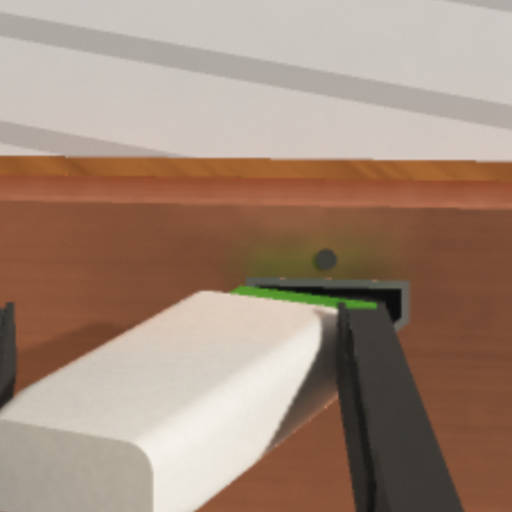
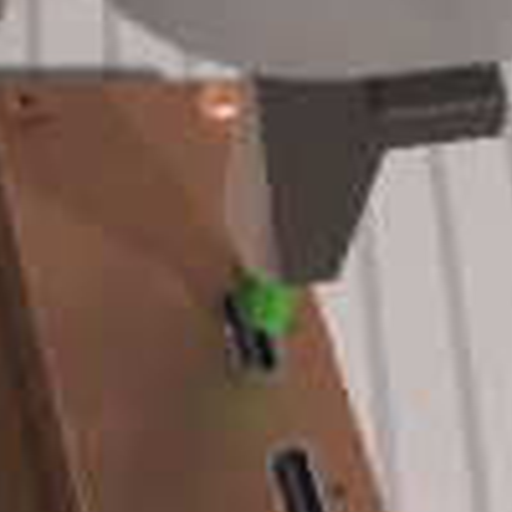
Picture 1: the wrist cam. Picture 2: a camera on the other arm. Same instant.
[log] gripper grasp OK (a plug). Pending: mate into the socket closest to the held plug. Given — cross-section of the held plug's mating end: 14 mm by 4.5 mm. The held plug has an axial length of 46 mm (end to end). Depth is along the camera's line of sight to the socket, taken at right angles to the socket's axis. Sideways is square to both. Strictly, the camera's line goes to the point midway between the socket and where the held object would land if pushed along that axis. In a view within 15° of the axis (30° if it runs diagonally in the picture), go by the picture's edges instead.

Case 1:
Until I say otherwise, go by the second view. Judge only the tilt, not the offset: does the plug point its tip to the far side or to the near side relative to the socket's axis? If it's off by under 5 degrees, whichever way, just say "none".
Near side
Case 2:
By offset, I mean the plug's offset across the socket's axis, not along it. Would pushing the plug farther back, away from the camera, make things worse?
Yes
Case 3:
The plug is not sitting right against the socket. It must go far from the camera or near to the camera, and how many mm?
Near to the camera, by 1.4 mm.
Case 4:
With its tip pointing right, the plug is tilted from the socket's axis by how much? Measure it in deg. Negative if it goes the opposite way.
+8
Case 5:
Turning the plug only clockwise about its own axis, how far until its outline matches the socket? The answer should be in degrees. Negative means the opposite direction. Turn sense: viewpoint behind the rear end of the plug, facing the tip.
-1
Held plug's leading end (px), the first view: (308, 316)
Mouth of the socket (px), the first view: (327, 310)
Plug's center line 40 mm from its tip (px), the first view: (105, 450)
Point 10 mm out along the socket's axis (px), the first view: (314, 339)
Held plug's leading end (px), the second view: (255, 303)
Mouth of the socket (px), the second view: (249, 329)
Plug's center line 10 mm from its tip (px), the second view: (266, 239)
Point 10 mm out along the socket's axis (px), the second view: (266, 279)
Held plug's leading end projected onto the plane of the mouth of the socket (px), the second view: (249, 320)
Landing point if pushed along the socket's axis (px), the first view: (312, 306)
